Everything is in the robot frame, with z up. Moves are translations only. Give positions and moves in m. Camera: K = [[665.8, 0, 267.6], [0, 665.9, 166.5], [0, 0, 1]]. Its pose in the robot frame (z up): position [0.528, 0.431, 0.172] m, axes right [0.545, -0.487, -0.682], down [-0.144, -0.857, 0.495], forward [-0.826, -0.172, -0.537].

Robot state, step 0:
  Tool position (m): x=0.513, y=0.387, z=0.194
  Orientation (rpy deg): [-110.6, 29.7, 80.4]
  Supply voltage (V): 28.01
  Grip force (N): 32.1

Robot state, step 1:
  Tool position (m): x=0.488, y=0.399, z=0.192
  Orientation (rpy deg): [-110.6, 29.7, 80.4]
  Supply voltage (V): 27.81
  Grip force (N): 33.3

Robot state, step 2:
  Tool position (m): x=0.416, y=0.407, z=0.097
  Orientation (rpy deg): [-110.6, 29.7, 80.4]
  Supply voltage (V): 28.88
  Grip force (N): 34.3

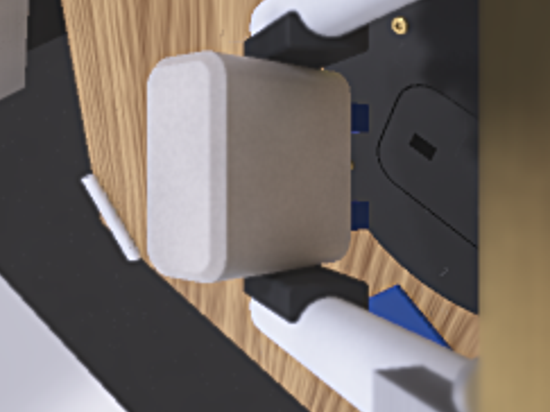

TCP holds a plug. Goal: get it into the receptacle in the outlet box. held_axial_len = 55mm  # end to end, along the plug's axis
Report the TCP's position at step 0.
x=0.513, y=0.387, z=0.194
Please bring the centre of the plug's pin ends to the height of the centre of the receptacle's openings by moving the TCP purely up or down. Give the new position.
x=0.416, y=0.407, z=0.075
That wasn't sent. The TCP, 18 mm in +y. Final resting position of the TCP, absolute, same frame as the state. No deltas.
x=0.416, y=0.425, z=0.097
